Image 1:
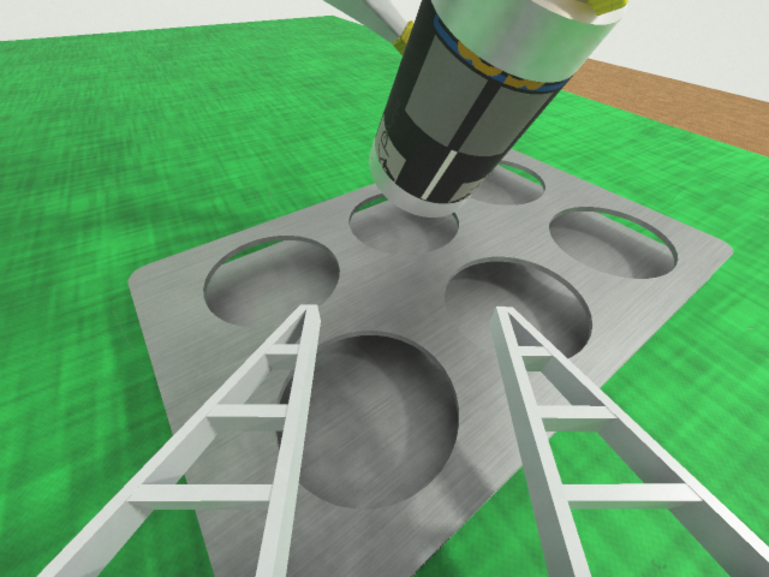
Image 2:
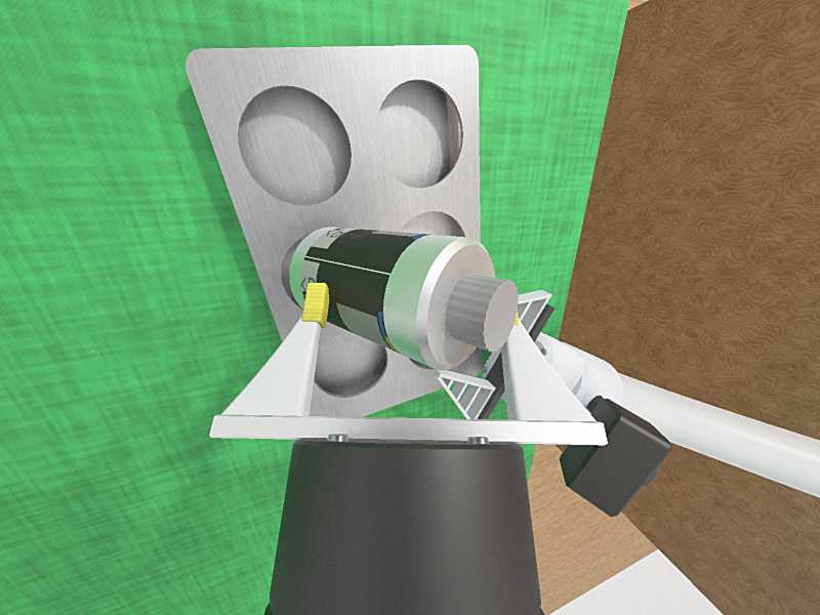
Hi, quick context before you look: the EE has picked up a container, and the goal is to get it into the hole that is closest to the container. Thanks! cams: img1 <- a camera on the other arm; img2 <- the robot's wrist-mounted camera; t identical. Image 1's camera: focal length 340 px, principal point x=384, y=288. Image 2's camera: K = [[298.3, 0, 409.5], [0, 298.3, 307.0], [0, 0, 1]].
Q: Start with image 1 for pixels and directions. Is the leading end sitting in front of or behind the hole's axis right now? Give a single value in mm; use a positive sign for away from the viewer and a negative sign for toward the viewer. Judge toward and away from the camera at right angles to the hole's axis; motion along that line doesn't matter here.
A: 4
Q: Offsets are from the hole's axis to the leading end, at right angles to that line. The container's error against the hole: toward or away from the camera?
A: Away
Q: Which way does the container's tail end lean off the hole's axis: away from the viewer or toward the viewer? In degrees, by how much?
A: Toward, 21°
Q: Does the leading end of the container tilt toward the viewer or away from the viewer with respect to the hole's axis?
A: Away
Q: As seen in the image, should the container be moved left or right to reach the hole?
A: Left
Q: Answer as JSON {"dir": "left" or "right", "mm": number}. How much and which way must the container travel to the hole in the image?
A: {"dir": "left", "mm": 5}
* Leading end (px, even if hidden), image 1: x=419, y=174
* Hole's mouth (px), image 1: x=403, y=219
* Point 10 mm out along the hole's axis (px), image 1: x=404, y=198
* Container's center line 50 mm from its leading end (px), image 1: x=489, y=51
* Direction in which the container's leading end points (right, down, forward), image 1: [-0.28, 0.35, 0.89]
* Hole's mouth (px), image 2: x=329, y=275
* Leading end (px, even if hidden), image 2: x=330, y=273
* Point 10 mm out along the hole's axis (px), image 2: x=331, y=281
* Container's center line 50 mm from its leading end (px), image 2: x=410, y=293
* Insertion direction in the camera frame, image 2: [-0.35, -0.37, 0.86]
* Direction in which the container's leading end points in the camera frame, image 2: [-0.74, -0.22, 0.64]
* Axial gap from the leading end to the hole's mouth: 19 mm
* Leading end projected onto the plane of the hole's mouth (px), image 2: x=326, y=263
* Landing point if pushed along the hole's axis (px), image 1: x=415, y=214
